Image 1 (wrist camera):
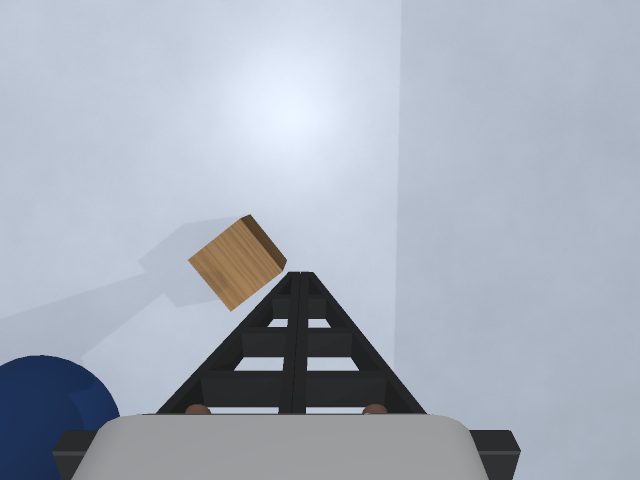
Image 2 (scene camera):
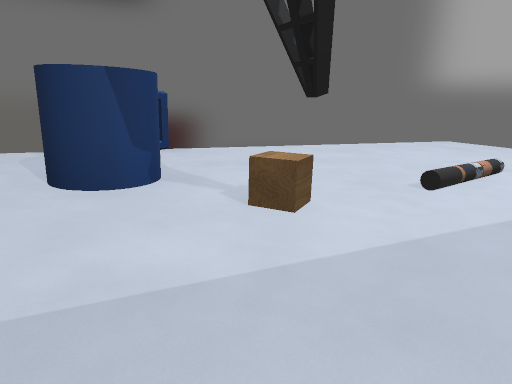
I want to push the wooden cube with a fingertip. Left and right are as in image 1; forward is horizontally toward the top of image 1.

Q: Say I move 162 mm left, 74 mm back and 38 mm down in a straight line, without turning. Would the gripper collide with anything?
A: Yes.
